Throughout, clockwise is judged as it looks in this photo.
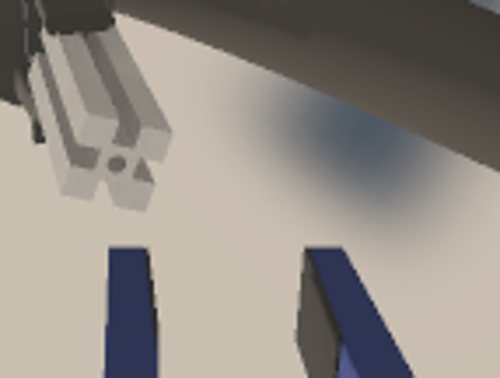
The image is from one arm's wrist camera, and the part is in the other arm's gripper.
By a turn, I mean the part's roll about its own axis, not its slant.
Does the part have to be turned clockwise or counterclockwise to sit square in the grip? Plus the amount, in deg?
counterclockwise, 20°
